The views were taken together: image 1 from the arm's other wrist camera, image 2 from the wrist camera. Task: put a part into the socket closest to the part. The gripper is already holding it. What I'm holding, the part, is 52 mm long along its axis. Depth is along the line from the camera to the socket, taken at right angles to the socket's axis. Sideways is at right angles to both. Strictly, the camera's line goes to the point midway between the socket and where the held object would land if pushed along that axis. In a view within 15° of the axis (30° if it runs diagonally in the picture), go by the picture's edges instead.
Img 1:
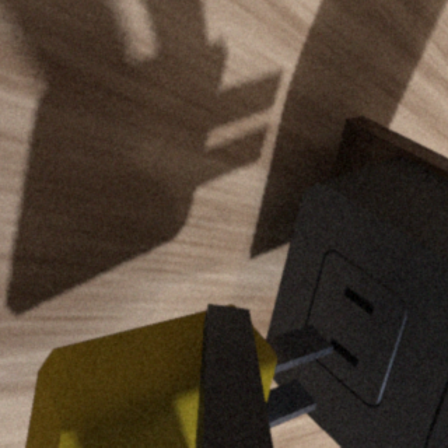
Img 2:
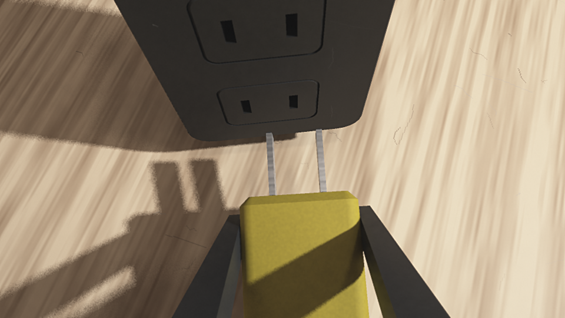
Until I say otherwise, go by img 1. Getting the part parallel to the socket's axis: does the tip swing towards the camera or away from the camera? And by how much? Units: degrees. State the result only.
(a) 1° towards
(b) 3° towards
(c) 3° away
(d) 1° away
c
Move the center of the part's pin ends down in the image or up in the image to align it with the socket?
Up
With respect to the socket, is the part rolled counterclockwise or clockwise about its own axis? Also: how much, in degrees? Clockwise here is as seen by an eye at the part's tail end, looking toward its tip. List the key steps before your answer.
Across its tip, its midline runs from [304, 354] to [325, 377]
Matched to the socket, that would run from [304, 354] to [325, 378]
So it's rolled about 2° counterclockwise
Answer: Counterclockwise, 2°
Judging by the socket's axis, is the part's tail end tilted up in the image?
Yes
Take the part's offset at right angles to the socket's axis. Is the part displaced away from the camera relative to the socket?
Yes
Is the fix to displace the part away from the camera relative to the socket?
No
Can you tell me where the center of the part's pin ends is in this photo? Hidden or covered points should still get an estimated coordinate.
[314, 366]
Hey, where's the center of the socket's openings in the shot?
[351, 326]
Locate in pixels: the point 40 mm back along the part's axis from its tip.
[117, 438]
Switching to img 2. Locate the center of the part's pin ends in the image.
[294, 133]
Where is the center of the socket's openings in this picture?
[269, 104]
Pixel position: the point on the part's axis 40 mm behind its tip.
[304, 292]
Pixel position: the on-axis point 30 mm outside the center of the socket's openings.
[280, 213]
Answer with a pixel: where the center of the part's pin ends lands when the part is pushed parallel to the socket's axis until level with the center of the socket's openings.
[290, 103]
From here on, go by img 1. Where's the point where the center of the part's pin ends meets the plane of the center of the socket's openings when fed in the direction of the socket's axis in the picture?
[342, 347]
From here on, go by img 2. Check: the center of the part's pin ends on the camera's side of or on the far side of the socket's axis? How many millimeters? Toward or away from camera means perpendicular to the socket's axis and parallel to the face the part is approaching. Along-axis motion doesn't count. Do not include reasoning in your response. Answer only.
Far side, 0.7 mm
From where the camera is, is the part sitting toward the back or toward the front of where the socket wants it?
back
